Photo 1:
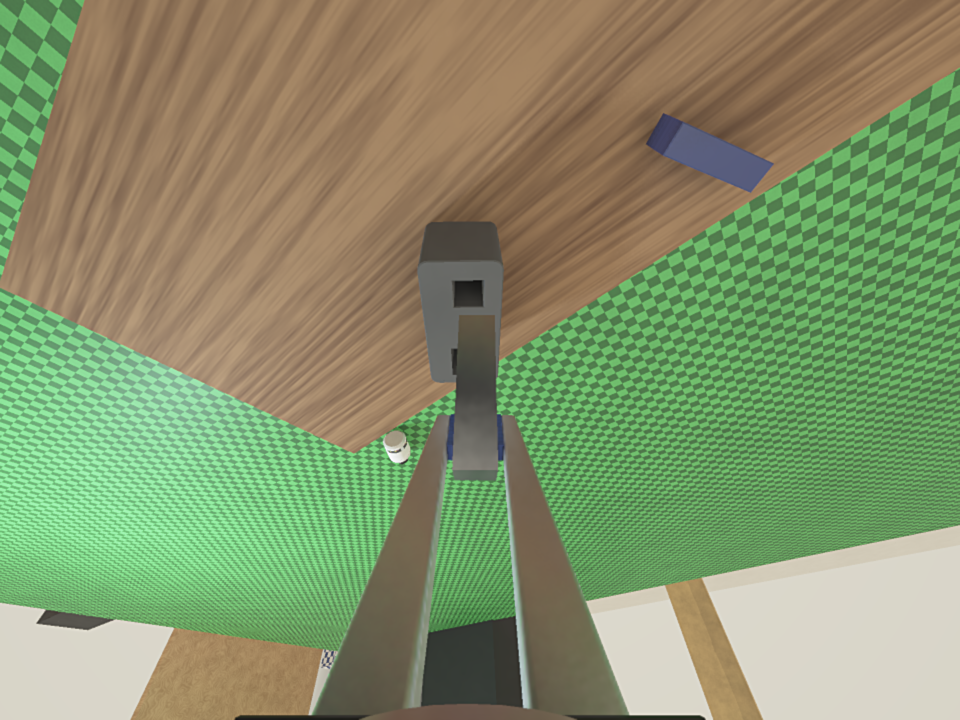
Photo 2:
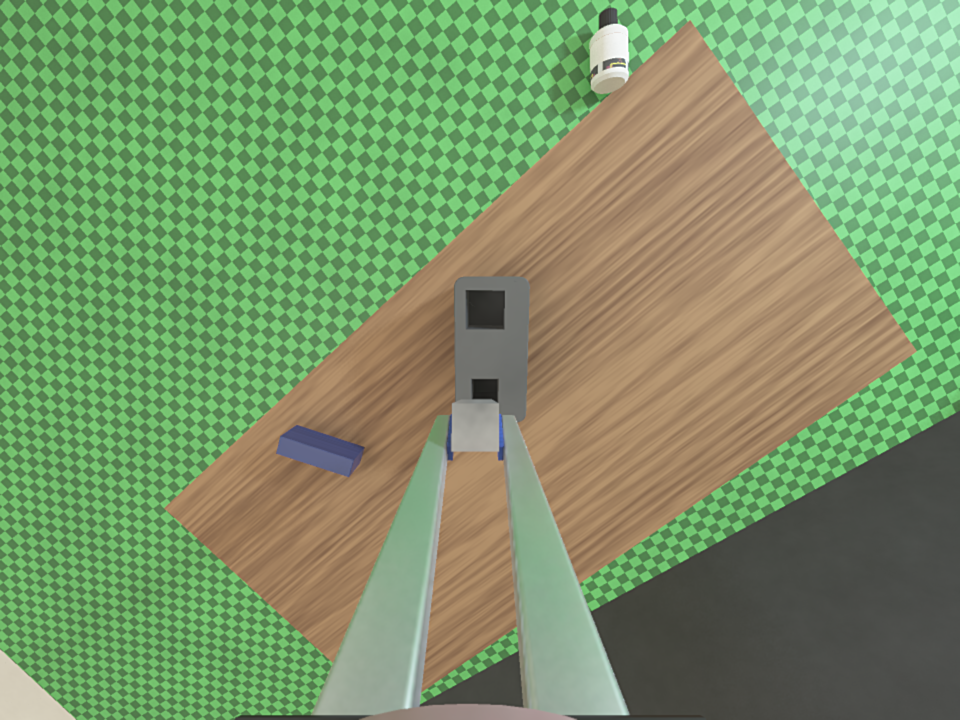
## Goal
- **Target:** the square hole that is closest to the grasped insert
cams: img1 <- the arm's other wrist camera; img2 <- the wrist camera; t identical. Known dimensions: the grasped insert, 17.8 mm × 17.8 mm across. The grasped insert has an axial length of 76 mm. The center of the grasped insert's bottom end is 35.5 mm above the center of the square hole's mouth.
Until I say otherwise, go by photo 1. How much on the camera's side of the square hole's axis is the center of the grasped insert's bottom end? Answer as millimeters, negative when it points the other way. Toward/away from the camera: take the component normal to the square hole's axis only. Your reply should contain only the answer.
+3.6
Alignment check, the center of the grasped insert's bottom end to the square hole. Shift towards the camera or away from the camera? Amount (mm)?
away, 3.6 mm
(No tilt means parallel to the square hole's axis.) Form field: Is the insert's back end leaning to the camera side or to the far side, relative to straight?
The back end leans 15.8° to the far side.
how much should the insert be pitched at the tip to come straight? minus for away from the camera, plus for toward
-15.8°
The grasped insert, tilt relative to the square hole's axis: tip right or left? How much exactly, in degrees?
right, 2.4°
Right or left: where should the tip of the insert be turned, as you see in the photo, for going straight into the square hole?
left
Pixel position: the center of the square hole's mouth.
(468, 294)
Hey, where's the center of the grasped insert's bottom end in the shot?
(476, 325)
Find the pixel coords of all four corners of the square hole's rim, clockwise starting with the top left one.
(452, 280), (484, 280), (483, 306), (453, 307)
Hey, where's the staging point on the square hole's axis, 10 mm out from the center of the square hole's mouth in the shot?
(468, 303)
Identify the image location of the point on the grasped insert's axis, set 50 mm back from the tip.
(475, 416)
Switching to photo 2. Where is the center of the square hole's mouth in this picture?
(484, 392)
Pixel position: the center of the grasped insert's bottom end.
(476, 414)
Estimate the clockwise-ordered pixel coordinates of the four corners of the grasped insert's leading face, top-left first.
(461, 399), (491, 399), (491, 429), (461, 429)
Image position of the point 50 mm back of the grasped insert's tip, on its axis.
(475, 421)
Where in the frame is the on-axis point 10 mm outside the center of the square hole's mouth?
(484, 396)
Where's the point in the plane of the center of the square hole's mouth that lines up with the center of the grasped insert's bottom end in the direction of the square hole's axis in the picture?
(478, 397)
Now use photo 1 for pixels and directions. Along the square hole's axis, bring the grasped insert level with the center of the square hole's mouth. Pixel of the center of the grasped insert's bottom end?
(475, 288)
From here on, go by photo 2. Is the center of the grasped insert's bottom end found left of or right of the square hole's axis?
left
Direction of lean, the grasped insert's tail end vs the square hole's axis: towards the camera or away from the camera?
towards
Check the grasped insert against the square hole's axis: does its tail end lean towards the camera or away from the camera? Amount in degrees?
towards, 16.0°
